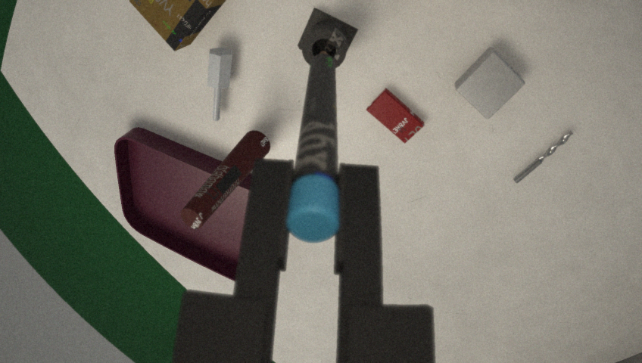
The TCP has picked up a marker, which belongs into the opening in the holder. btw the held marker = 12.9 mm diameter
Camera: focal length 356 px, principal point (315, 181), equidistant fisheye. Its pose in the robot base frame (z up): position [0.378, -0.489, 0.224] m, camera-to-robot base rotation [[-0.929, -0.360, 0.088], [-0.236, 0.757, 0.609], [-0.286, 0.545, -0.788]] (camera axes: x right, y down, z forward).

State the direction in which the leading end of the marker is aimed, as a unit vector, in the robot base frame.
[0.26, 0.00, -0.97]

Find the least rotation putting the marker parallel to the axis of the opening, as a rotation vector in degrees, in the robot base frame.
[-1, 5, 0]

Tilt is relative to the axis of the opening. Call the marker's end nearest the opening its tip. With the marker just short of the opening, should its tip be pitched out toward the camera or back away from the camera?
Out toward the camera

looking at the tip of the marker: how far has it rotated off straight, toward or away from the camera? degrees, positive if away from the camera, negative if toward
+2°
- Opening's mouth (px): (324, 50)
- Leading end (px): (323, 50)
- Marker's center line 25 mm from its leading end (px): (322, 65)
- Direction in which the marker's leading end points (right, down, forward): [0.04, -0.62, 0.78]
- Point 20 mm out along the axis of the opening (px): (319, 61)
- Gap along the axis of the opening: 0.2 mm
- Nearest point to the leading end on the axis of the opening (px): (324, 50)
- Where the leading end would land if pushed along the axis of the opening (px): (323, 50)
